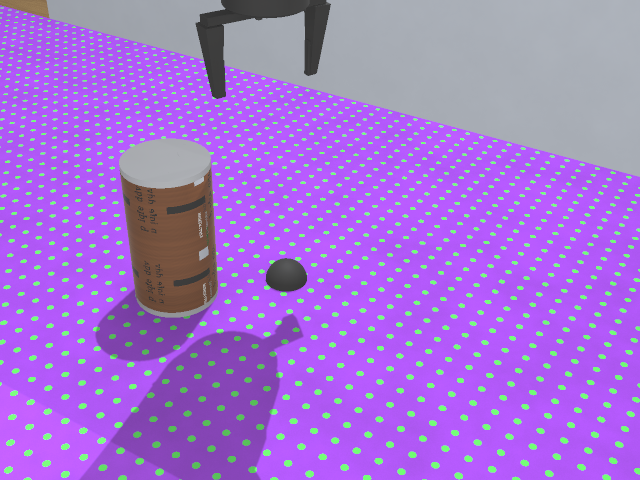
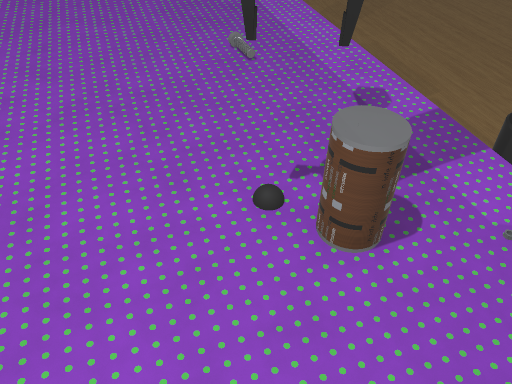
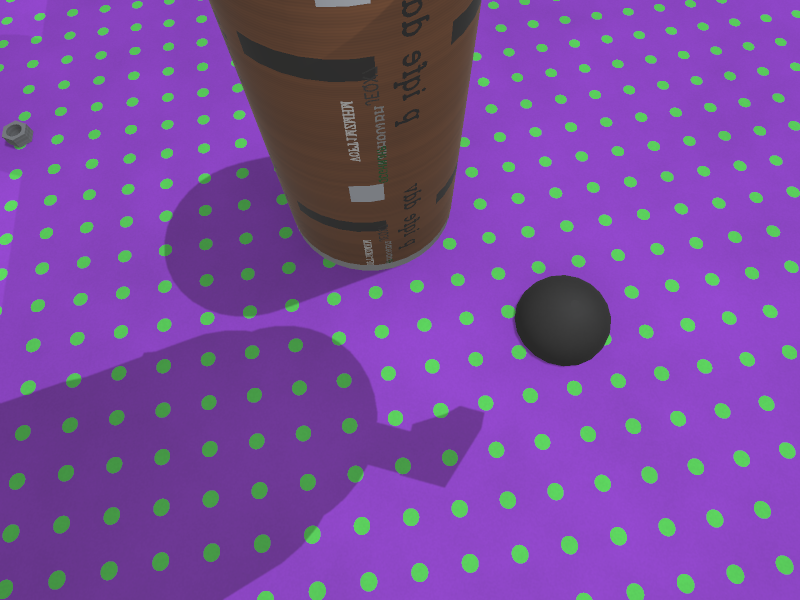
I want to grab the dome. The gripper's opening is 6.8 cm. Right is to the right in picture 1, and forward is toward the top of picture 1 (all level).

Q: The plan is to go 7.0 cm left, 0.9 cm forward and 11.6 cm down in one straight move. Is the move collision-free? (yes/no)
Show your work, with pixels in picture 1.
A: Path of the gripper's tip: (266, 85) to (180, 214)
Height above the table: 17.6 cm to 6.0 cm
After 6.4 cm, a finger hits the can at (181, 163).
Answer: no
